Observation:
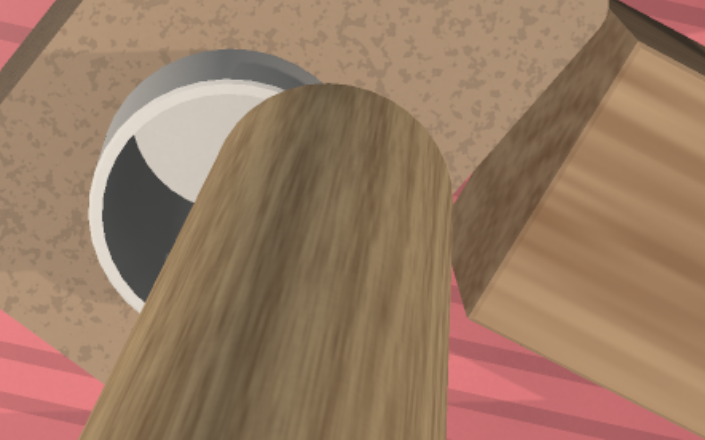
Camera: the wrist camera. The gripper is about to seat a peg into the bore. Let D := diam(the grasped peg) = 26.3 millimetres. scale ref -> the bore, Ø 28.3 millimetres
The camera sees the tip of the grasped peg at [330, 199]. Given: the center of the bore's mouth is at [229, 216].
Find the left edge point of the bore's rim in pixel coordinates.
[102, 218]
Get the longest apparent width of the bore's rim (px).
256 px
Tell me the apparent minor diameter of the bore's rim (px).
239 px
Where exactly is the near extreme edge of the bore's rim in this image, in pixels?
[226, 94]
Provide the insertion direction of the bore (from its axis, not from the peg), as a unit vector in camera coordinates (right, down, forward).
[0.02, -0.21, 0.98]
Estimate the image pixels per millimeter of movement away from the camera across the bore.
8.5
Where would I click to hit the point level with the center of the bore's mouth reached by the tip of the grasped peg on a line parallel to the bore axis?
[330, 193]
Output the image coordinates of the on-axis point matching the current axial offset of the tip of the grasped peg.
[229, 223]
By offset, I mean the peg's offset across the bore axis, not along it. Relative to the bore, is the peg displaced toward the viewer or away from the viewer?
Toward the viewer
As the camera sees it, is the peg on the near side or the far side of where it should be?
the near side
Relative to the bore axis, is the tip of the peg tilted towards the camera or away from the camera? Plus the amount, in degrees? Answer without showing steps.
away, 1°
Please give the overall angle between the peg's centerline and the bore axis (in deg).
8°
